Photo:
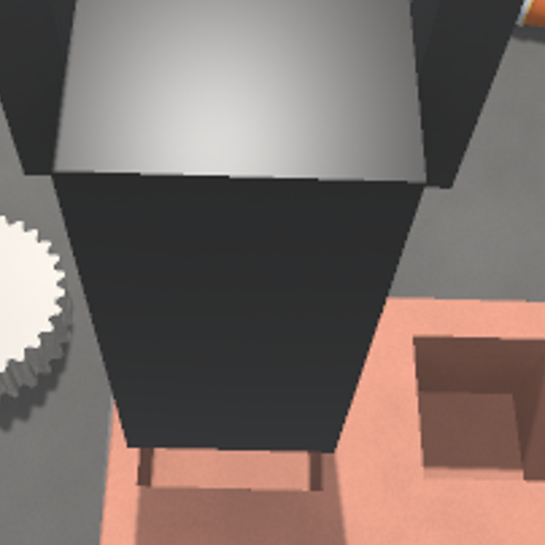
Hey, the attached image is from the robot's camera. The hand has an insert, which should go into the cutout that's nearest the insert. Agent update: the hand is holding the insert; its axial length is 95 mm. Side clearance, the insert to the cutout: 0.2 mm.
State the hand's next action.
It's lined up and straight, so guide it straight in.
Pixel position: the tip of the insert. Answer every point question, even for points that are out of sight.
x=234, y=353
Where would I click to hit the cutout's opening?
x=232, y=398
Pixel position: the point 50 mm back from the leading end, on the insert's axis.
x=237, y=228
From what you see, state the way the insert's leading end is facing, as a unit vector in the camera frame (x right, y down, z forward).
[-0.03, 0.53, 0.85]
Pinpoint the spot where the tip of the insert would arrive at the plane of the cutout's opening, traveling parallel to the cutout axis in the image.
x=232, y=398
